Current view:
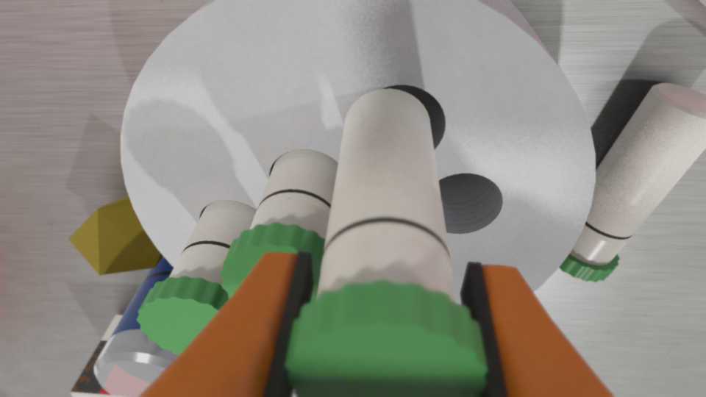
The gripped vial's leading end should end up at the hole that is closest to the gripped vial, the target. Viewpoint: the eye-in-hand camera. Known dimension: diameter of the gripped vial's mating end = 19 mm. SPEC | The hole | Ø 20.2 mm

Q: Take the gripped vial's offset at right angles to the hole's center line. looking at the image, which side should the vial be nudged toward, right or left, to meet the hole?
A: right
